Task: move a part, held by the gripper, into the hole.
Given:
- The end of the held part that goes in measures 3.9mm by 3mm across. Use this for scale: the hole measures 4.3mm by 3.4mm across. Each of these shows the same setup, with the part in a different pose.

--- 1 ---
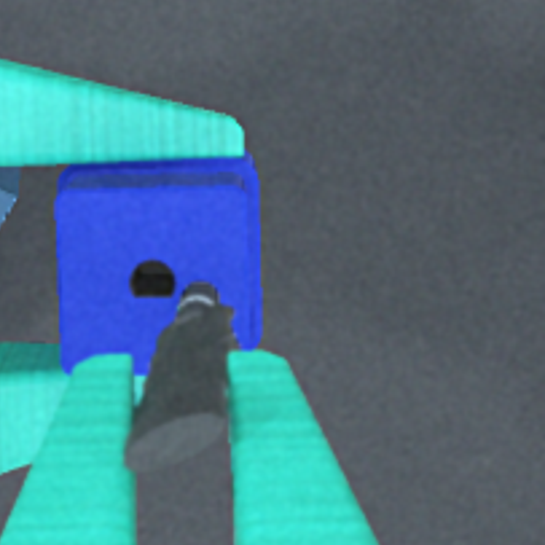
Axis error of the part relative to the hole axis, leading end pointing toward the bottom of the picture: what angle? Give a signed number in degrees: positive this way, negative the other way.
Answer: -0.1
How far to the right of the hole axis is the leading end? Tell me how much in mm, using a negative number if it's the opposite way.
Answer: 5

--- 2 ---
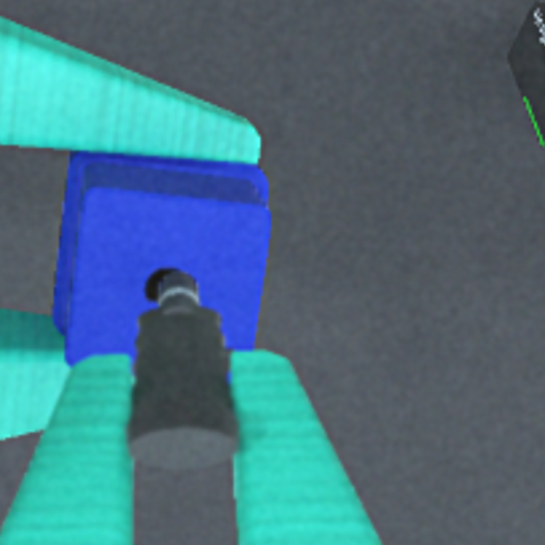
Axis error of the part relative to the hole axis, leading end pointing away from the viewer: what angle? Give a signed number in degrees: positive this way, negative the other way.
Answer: 4.4
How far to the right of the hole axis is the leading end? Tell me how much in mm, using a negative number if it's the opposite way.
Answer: 1

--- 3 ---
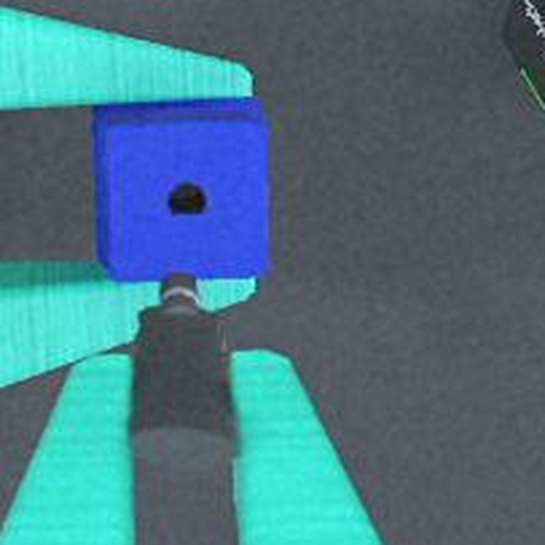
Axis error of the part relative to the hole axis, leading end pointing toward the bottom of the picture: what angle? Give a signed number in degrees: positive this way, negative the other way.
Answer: -0.2
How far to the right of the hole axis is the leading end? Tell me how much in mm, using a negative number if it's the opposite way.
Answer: -2

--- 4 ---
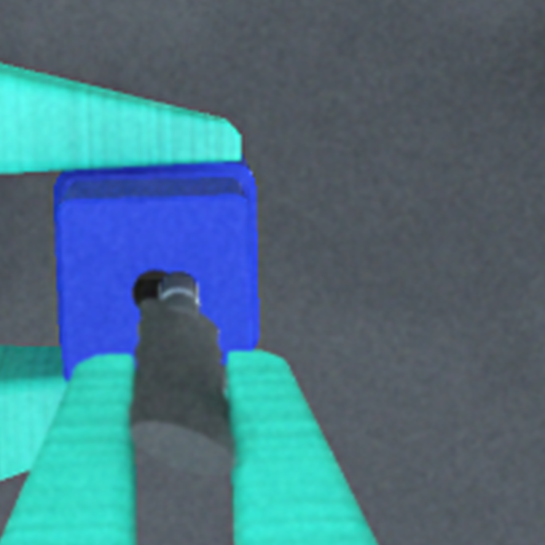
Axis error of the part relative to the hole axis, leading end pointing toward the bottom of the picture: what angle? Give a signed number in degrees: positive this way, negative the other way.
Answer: 0.0
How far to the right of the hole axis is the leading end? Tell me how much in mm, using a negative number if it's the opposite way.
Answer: 2

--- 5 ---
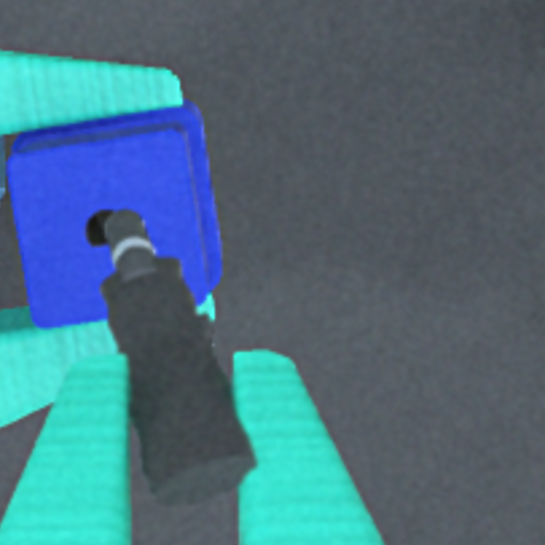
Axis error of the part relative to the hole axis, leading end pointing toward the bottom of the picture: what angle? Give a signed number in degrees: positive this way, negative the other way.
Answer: -11.3
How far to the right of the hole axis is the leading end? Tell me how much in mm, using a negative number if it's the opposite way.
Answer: 2

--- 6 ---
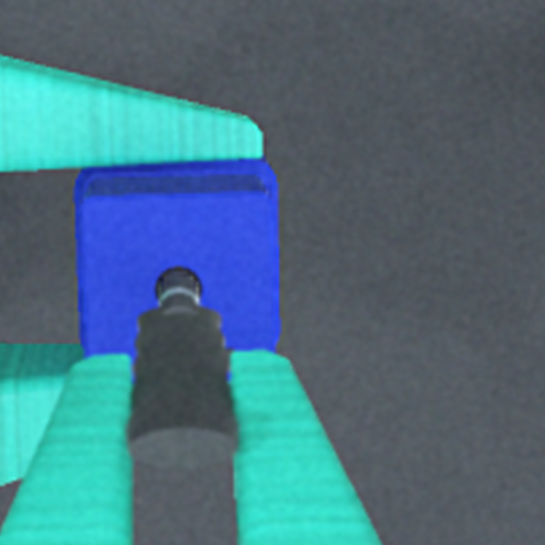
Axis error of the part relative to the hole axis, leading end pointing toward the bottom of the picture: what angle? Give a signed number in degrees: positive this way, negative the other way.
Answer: 0.0
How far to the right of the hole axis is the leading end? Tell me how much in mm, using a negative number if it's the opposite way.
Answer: 0

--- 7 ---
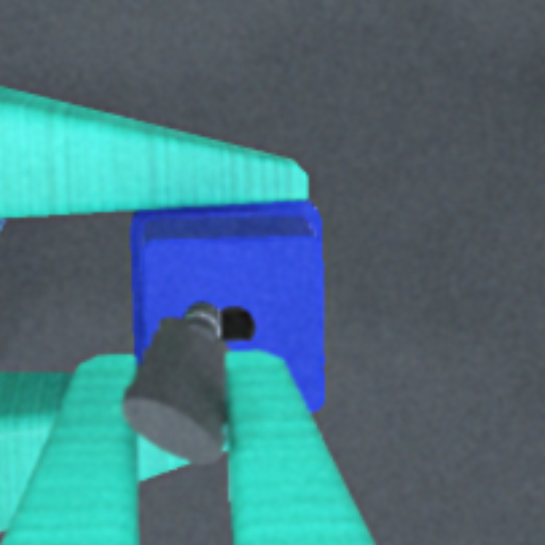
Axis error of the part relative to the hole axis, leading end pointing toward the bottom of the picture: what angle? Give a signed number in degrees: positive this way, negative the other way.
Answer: 4.9
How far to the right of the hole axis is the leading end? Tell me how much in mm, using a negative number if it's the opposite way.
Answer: -3

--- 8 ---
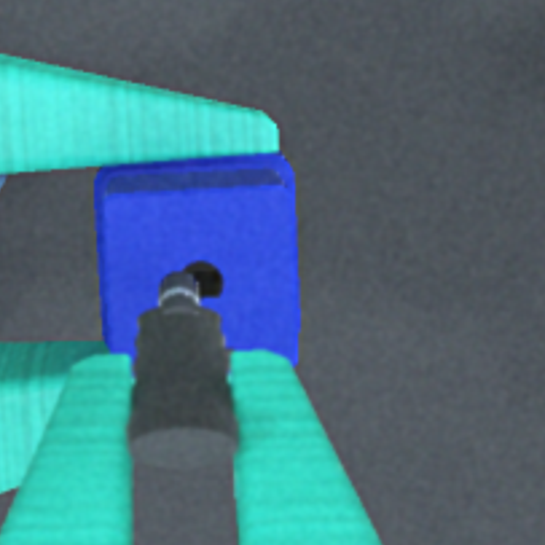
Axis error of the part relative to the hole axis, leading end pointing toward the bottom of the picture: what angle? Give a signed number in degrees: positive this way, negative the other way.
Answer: 0.0
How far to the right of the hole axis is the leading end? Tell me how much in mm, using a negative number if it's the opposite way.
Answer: -2
